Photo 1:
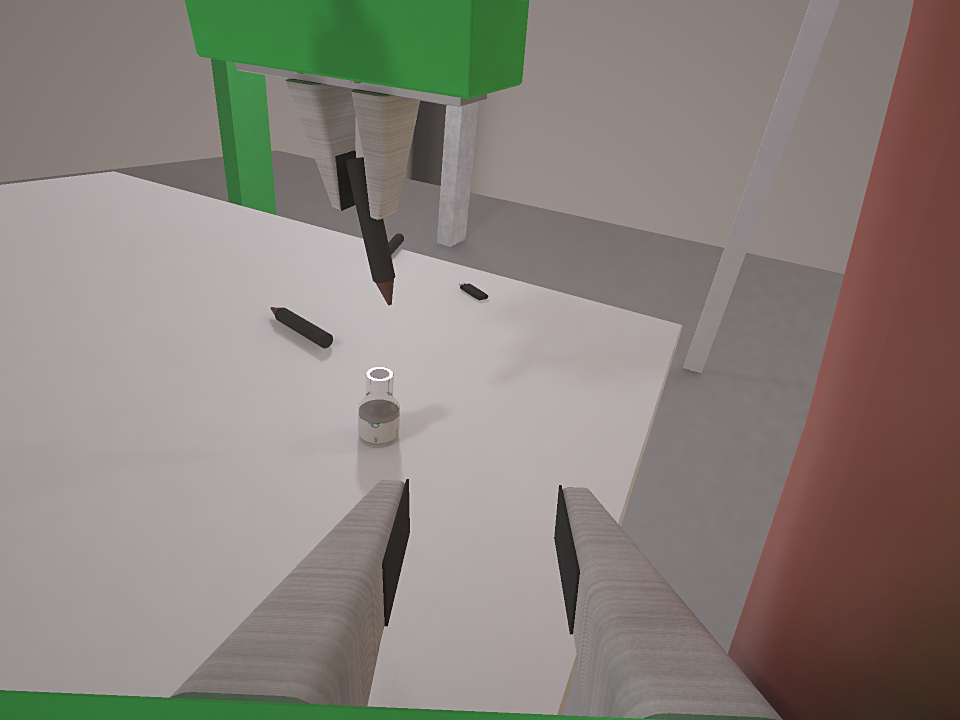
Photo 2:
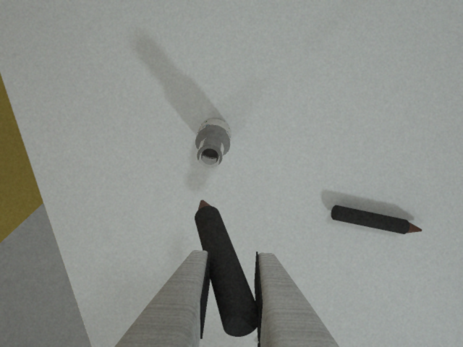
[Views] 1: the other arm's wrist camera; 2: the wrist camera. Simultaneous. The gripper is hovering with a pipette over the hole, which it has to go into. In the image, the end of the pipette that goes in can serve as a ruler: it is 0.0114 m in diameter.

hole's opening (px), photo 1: [379, 373]
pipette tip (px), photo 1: [389, 304]
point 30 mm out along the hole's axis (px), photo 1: [380, 331]
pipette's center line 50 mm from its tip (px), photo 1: [371, 219]
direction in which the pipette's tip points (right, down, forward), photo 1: [0.14, 0.91, 0.38]
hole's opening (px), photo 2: [209, 156]
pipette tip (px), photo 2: [202, 201]
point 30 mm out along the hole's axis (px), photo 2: [205, 176]
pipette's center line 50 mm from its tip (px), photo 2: [221, 260]
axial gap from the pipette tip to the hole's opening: 44.5 mm
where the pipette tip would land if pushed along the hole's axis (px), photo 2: [209, 167]
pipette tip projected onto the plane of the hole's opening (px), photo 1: [388, 368]
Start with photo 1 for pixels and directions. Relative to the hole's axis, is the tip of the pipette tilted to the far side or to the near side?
near side
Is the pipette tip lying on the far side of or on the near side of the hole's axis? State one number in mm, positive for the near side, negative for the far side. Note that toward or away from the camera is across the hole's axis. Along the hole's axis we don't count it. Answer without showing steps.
-6.5
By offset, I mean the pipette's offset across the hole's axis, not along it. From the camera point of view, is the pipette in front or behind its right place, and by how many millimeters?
Behind, 6.5 mm
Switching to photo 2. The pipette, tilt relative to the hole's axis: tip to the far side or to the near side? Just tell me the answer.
far side
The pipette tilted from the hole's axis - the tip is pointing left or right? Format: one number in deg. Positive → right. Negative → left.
-15
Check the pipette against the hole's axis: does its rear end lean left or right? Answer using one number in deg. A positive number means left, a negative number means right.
-15
